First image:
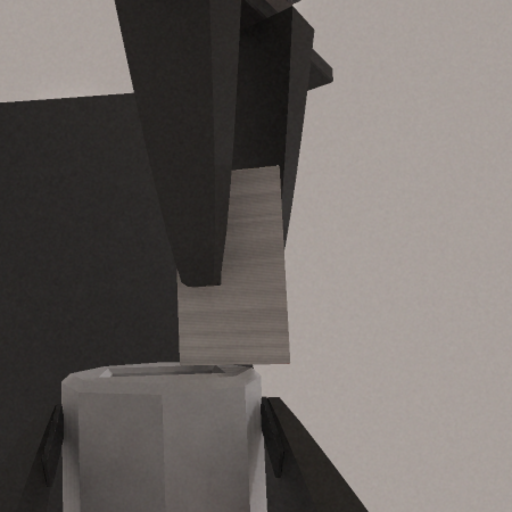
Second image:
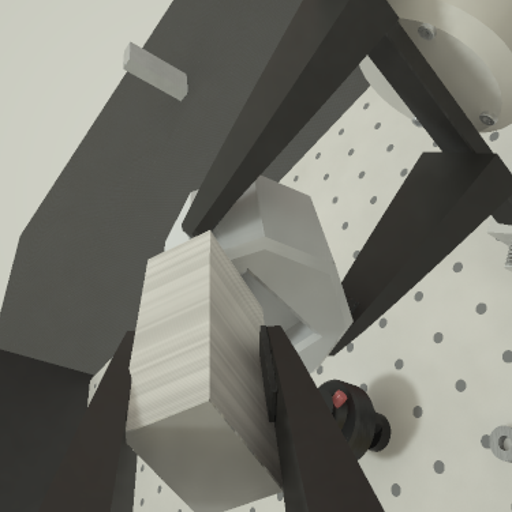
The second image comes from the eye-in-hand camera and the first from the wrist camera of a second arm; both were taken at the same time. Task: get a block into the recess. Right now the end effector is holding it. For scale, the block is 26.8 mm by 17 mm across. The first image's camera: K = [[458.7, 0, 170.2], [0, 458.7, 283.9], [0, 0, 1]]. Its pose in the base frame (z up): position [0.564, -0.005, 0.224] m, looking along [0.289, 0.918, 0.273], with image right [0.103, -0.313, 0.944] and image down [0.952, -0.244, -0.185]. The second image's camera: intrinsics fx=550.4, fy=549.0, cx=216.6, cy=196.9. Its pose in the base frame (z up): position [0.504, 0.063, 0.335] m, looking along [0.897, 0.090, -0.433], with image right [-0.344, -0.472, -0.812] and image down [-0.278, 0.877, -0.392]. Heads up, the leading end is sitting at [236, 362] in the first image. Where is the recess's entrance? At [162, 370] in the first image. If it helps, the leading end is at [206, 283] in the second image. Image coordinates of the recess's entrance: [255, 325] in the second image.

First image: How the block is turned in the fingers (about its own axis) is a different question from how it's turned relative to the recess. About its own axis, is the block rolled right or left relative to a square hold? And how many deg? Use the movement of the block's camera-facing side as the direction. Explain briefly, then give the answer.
Across its leading end, its midline runs from [185, 363] to [288, 361]
Square in the fingers, that would run from [195, 361] to [283, 363]
So it's rolled about 29° right
So: right, 29 degrees
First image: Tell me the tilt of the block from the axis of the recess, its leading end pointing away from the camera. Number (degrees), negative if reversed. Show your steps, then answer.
Leading end at [236, 362]
30 mm back along its center line: [231, 249]
If it were straight, that would be at [231, 249]
The difference has a component of 0.4 px away from the camera
At about 0.63 px/mm, that's 0.4 / 0.63 = 0.6 mm
Its rear end leans asin(0.6 / 30) = 1° that way, so its leading end points towards the camera
So: -1
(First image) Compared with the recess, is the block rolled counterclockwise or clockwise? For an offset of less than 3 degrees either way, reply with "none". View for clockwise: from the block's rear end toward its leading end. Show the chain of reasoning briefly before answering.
Across its leading end, its midline runs from [185, 363] to [288, 361]
Matched to the recess, that would run from [185, 364] to [286, 360]
So it's rolled about 13° clockwise
So: clockwise
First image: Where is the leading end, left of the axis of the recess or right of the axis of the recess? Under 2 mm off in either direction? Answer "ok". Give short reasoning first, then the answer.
Leading end at [236, 362], recess at [162, 370]
Gap along the axis ≈ 1.5 mm
Pushed straight in, it lands at [236, 368]
Its miss has a component of 74.3 px right
Scale that way ≈ 3.82 px/mm
Offset = 74.3 / 3.82 = 19.5 mm
So: right
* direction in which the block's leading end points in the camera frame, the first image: [0.03, 0.99, -0.10]
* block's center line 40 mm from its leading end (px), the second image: [205, 420]
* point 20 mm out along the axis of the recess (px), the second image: [263, 384]
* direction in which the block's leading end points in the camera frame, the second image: [-0.01, -0.49, 0.87]
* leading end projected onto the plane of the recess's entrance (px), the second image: [206, 280]
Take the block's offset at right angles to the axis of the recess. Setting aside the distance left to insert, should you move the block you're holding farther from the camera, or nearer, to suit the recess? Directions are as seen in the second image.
Farther
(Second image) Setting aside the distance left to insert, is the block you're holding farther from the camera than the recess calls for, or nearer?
Nearer
